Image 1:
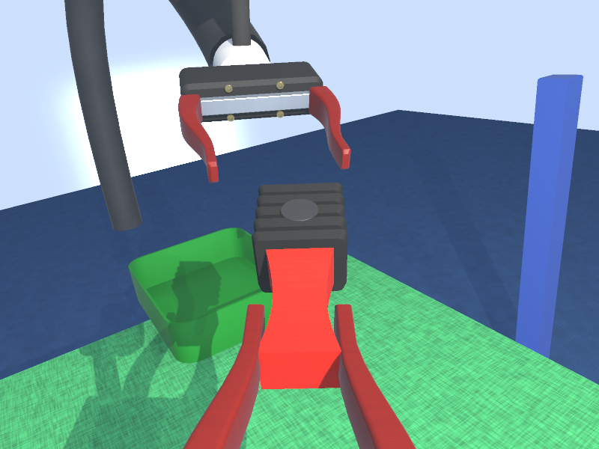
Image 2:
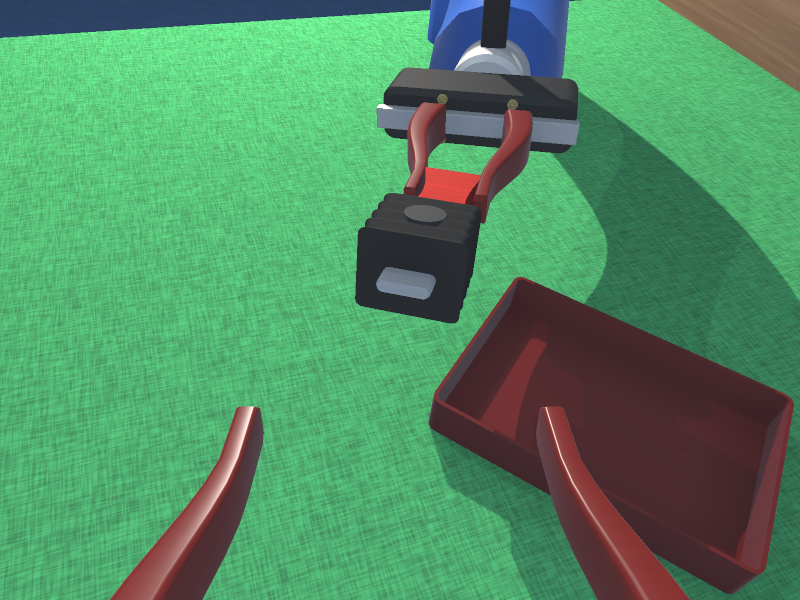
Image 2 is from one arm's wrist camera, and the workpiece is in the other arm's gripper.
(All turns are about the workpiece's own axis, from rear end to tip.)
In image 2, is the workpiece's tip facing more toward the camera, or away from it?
toward
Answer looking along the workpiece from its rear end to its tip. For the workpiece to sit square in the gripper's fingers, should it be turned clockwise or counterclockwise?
clockwise
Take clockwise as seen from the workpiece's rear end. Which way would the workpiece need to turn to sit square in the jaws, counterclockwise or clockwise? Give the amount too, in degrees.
3° clockwise
